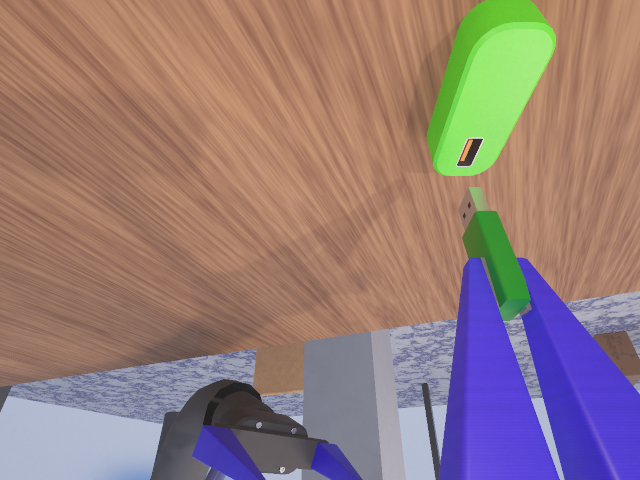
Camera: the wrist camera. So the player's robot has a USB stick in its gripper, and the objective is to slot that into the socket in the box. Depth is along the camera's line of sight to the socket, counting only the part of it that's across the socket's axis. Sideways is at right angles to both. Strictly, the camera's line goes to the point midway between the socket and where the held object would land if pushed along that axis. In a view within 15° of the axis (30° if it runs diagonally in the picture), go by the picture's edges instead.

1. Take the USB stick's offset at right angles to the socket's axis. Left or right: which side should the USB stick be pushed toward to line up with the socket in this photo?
right
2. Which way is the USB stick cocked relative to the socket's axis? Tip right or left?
Left
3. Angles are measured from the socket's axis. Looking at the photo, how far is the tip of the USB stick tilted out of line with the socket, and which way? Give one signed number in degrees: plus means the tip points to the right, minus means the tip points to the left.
-2°
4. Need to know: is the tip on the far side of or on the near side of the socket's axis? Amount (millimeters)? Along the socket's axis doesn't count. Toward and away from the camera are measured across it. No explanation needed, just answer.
8.5 mm to the far side
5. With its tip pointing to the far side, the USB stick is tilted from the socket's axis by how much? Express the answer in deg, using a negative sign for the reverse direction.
+3
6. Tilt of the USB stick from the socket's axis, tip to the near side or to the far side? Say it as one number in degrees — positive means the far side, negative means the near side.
+3
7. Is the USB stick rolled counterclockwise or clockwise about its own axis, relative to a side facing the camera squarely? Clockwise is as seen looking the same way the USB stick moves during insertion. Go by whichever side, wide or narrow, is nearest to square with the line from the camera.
Clockwise
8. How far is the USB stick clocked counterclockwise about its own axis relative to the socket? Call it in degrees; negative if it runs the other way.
0
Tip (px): (469,198)
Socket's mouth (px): (469,152)
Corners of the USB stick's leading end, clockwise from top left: (468,186), (481,186), (469,210), (457,210)
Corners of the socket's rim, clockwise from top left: (468,138), (483,138), (470,165), (456,165)
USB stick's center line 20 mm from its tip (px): (485,243)
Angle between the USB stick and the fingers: 4°
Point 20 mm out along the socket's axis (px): (483,195)
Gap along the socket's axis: 12.9 mm
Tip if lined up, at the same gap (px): (478,179)
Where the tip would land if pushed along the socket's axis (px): (461,172)
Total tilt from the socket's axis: 4°
